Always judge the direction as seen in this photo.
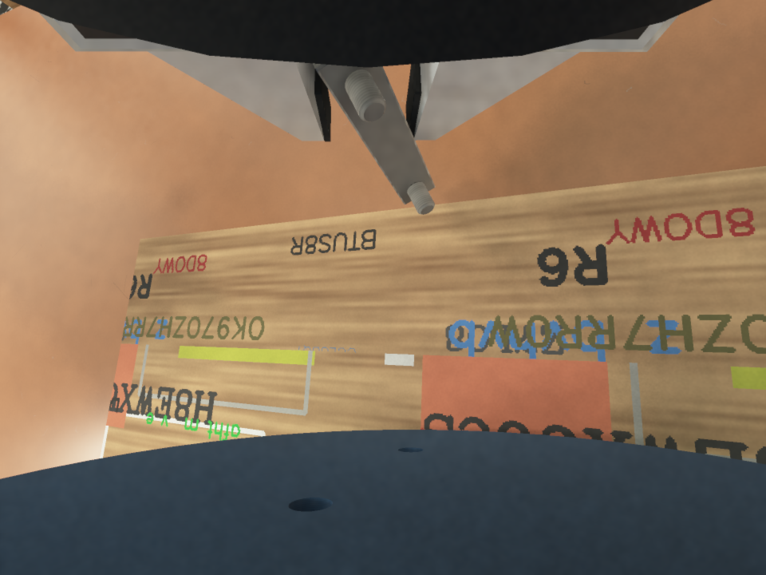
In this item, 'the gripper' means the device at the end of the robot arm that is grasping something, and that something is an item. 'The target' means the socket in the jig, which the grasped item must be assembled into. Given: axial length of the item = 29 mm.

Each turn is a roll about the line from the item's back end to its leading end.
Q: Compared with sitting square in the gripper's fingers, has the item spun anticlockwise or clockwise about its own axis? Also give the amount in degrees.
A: 22° anticlockwise
